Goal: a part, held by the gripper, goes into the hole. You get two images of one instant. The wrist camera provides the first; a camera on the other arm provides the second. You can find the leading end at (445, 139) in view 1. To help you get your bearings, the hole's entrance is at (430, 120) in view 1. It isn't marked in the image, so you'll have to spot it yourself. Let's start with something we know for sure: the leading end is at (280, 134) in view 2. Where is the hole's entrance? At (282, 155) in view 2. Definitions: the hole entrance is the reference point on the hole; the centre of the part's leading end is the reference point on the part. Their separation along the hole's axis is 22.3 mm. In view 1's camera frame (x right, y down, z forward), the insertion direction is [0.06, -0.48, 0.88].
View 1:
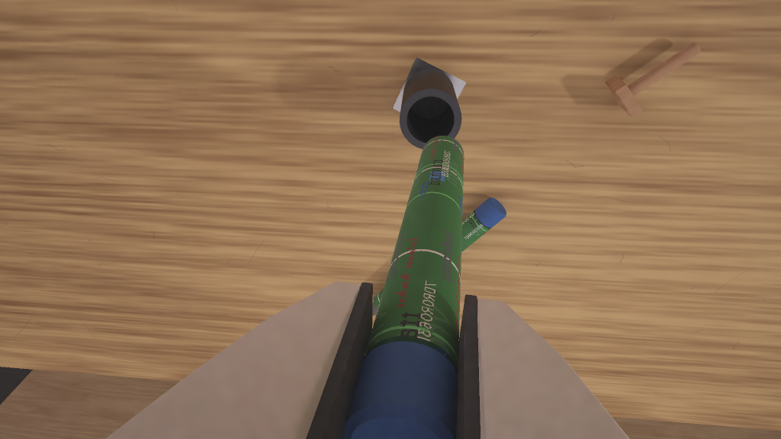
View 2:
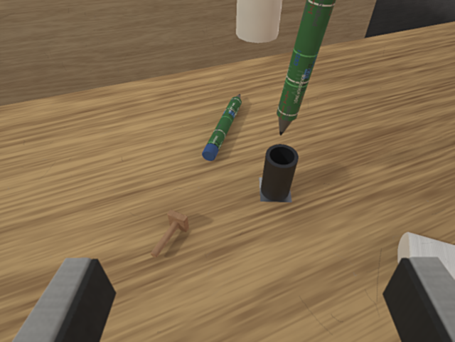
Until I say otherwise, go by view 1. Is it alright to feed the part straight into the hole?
No. Tilt the part's tail end 5 degrees right, pivoting on its leading end. Shift the part 5 mm left. Then guide it straight in.

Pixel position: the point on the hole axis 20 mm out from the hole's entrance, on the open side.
(431, 136)

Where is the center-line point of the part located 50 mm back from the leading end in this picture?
(435, 200)

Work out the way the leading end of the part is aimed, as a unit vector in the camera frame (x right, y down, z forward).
[0.16, -0.47, 0.87]

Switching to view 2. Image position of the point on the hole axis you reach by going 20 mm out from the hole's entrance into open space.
(286, 135)

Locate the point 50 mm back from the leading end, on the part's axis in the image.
(300, 67)

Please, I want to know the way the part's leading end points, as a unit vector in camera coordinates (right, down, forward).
[-0.09, 0.67, 0.74]

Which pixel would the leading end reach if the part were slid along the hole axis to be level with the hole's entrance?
(276, 157)

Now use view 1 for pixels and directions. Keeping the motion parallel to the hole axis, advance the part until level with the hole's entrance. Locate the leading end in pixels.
(442, 121)

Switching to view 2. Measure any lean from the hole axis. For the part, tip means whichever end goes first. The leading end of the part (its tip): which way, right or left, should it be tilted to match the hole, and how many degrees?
Right, 5°

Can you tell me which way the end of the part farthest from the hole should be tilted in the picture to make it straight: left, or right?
Left
